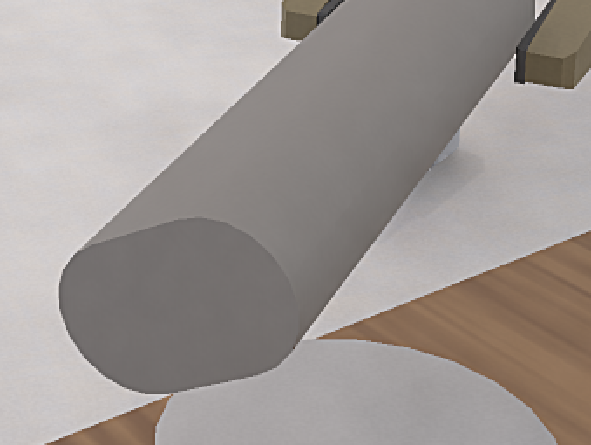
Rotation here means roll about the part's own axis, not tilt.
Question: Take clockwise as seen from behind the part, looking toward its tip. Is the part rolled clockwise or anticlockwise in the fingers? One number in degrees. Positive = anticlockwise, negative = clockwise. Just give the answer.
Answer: -29

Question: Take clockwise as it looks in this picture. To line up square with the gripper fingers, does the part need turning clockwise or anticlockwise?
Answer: Clockwise

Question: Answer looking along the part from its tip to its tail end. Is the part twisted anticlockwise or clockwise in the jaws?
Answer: Anticlockwise

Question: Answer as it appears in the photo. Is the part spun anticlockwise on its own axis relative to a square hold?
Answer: Yes
